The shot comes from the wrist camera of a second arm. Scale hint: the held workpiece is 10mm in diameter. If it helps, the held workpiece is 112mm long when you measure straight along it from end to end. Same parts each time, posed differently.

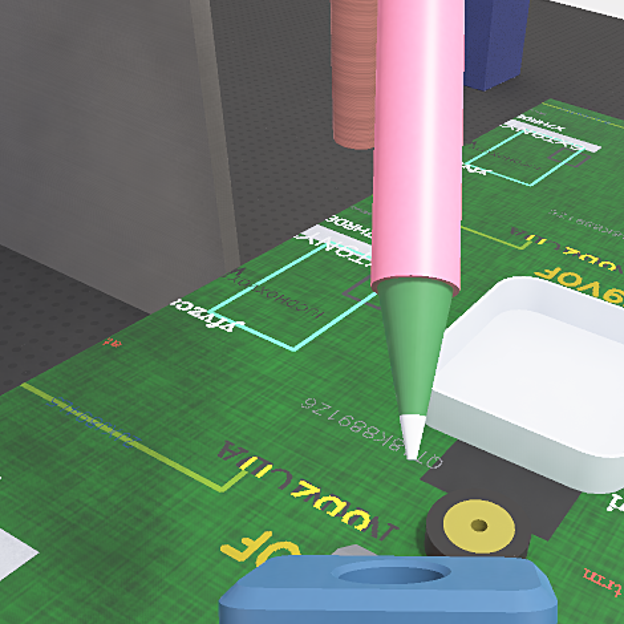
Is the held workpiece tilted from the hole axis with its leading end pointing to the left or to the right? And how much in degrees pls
0.9 degrees left
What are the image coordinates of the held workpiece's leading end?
[411, 459]
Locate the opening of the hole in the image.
[391, 571]
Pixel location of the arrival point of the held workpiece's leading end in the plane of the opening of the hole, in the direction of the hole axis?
[411, 571]
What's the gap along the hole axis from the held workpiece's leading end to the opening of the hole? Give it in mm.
13 mm

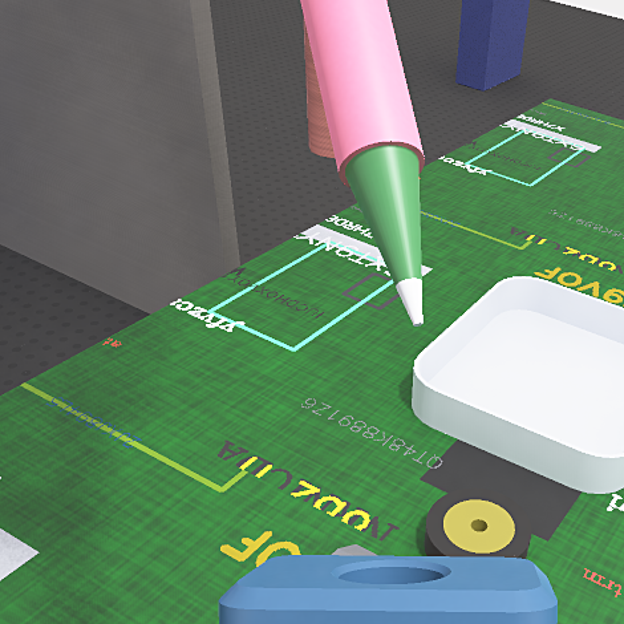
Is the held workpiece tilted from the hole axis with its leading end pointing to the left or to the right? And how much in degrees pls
12.5 degrees right
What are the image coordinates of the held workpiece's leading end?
[418, 324]
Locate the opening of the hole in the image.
[391, 571]
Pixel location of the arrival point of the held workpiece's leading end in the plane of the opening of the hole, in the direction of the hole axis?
[416, 570]
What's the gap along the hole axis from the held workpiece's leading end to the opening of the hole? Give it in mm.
28 mm

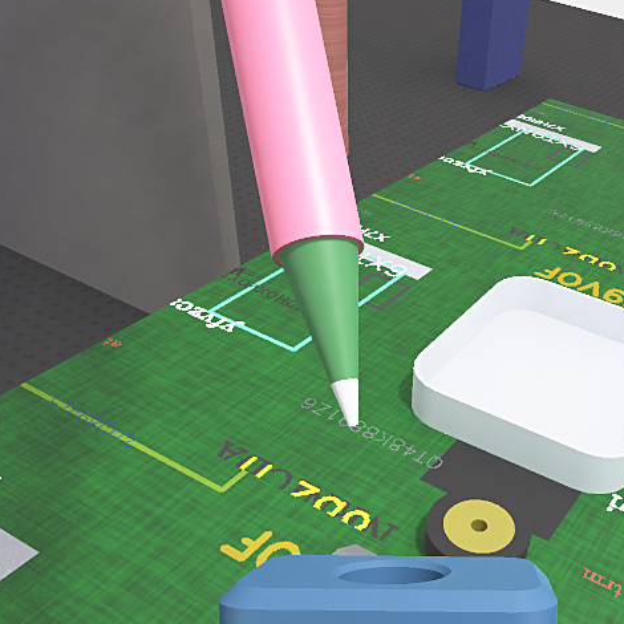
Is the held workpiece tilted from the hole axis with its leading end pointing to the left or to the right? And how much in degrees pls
11.3 degrees right
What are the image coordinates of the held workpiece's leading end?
[353, 426]
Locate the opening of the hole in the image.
[391, 571]
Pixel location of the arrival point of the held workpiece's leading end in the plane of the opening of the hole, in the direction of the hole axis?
[353, 575]
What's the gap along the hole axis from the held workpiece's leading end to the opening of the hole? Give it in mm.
16 mm

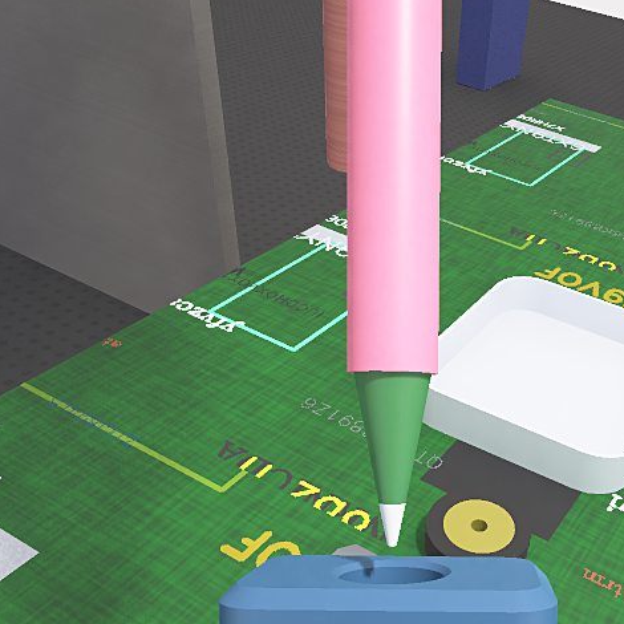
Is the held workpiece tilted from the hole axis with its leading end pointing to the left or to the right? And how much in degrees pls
0.0 degrees
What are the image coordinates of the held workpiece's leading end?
[392, 545]
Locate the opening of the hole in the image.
[391, 571]
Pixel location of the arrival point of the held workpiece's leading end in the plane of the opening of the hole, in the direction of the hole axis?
[391, 571]
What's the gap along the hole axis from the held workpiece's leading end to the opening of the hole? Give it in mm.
3 mm
